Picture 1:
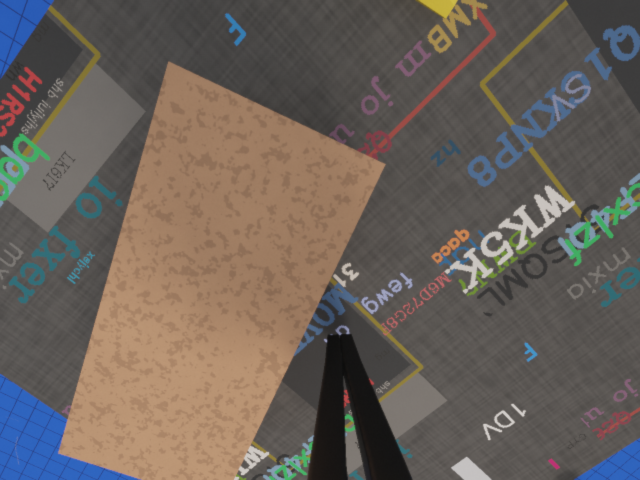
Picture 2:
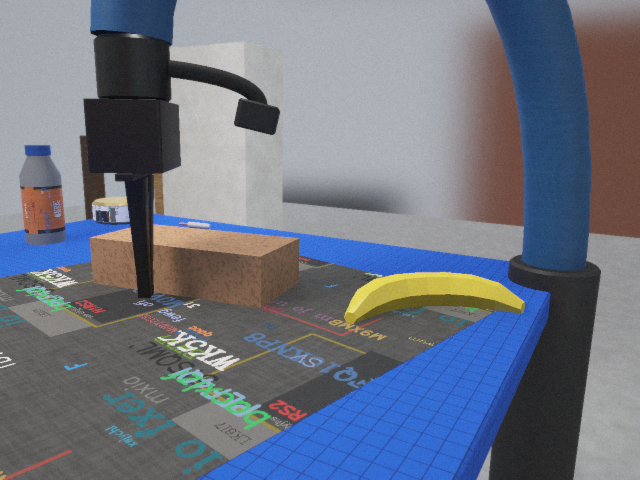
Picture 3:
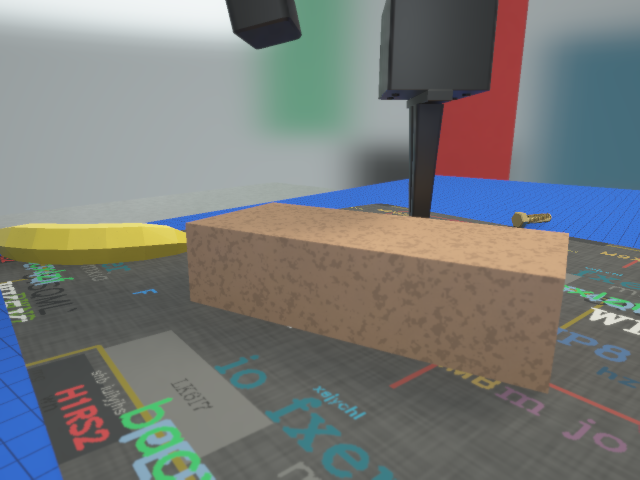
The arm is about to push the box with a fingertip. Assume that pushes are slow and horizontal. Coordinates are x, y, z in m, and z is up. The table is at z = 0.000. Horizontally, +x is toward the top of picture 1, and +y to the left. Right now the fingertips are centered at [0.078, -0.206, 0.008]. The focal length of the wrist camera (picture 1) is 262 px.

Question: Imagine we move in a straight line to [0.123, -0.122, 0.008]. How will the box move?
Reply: It slides along with almost no turn.
